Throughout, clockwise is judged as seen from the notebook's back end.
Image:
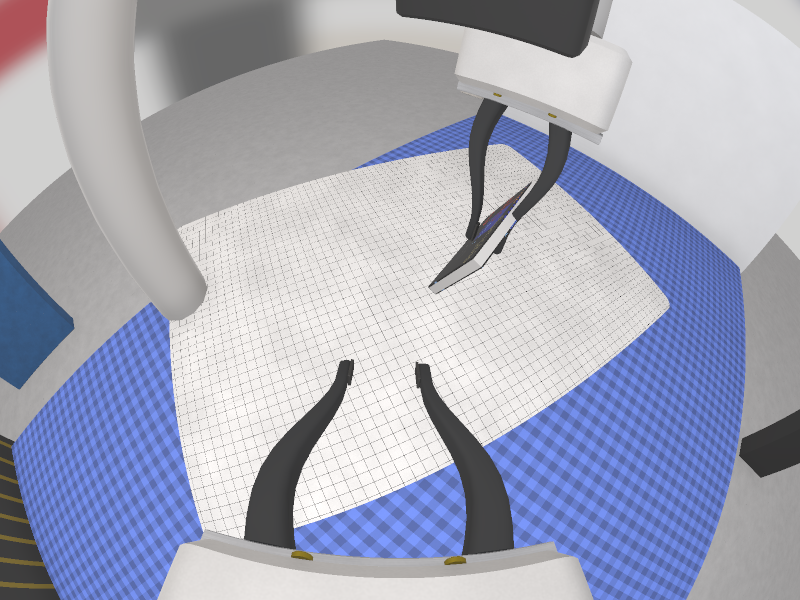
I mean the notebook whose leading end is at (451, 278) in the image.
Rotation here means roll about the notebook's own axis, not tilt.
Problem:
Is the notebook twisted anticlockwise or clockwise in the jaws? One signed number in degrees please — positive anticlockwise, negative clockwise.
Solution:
26
